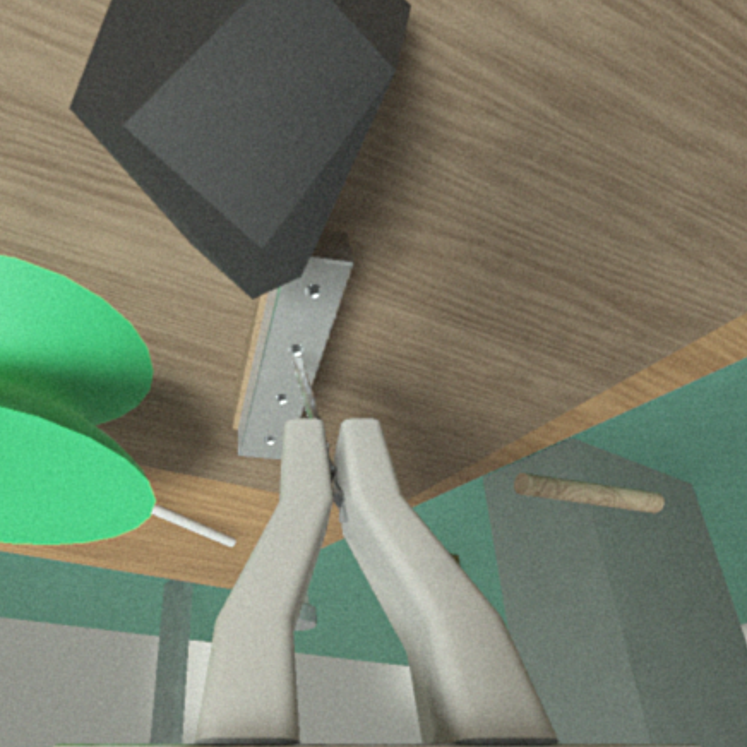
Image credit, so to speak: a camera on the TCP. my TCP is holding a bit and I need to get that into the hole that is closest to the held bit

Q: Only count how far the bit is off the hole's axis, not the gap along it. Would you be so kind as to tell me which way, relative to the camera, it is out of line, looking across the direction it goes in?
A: Toward the camera
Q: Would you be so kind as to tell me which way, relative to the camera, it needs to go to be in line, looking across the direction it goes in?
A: Away from the camera
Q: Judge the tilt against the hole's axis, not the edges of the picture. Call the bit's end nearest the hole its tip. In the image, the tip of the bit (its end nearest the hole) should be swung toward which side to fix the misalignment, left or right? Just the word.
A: right
